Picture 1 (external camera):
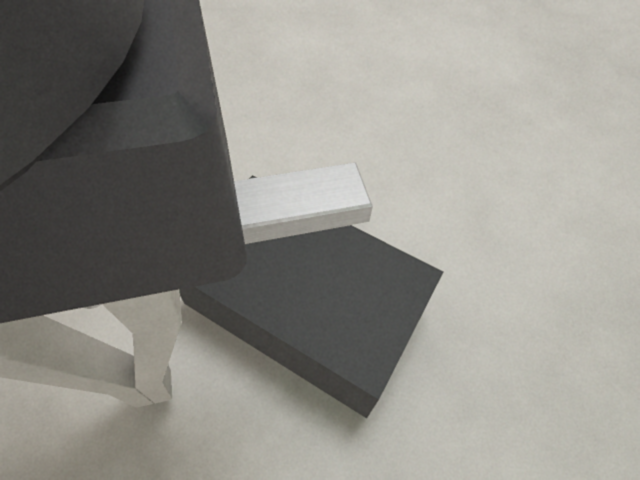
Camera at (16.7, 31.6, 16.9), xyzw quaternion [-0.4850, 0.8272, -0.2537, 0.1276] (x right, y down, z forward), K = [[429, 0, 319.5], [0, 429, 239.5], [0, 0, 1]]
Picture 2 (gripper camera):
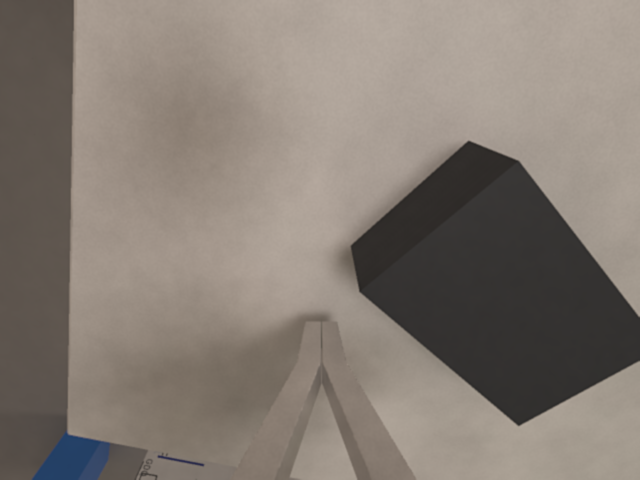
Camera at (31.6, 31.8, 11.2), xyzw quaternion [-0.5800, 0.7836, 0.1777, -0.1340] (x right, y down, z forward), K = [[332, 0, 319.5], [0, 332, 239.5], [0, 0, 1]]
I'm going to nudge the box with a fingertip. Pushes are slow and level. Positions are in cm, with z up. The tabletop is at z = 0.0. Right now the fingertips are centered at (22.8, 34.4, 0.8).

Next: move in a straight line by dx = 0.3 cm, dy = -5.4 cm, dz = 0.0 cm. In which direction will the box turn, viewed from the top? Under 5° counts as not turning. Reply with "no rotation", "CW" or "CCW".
no rotation
